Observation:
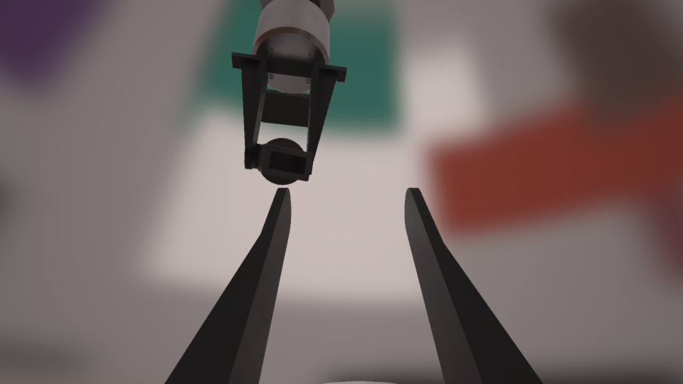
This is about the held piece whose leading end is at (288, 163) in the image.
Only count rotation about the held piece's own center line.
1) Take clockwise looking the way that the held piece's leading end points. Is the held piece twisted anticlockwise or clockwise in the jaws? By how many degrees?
Anticlockwise, 5.9 deg
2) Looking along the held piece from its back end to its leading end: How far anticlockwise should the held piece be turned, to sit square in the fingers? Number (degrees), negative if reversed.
-5.9
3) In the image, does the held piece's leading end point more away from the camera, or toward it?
Toward
